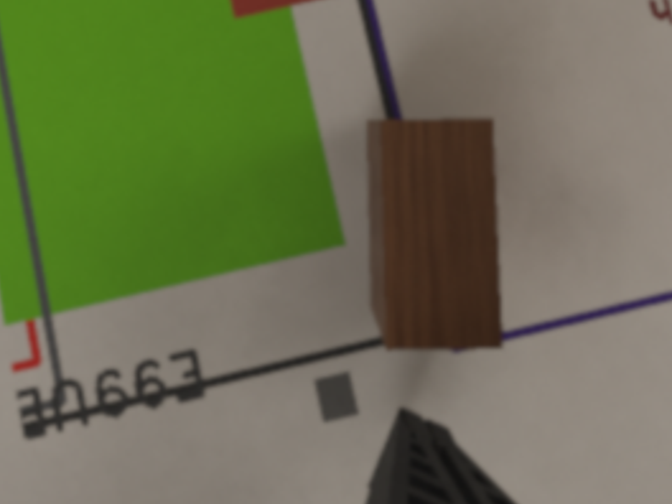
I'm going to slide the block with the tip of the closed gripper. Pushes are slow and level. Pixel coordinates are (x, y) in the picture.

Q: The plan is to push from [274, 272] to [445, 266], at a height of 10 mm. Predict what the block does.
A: It slides, and turns counterclockwise by about 55° (seen from above).
